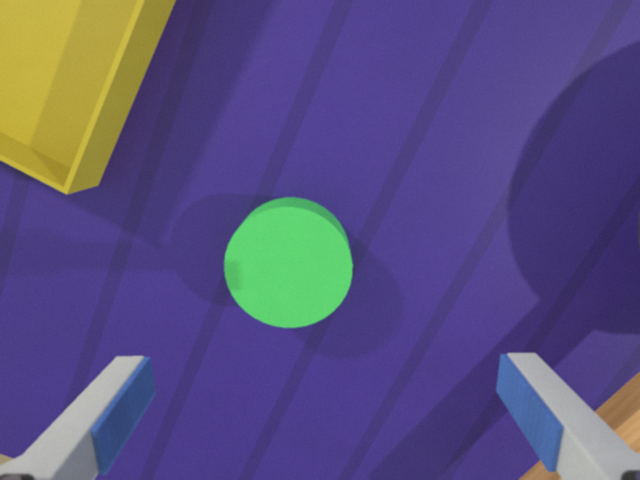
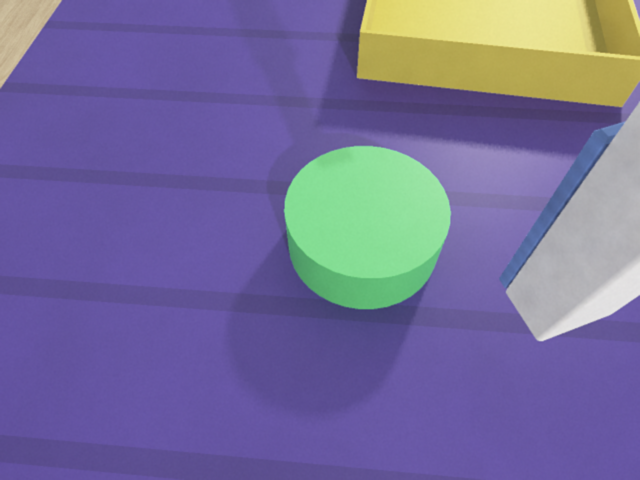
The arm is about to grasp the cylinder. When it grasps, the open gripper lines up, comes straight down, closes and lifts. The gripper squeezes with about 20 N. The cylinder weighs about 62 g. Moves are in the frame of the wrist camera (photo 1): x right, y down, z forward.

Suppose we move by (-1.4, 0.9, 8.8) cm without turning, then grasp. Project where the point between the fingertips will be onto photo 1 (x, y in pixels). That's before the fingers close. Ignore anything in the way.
(296, 335)

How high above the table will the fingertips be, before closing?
1.5 cm

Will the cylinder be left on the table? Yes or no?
Yes

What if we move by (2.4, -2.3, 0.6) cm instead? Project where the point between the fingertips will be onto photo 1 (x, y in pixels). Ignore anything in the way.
(398, 296)

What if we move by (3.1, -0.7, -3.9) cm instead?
(470, 401)
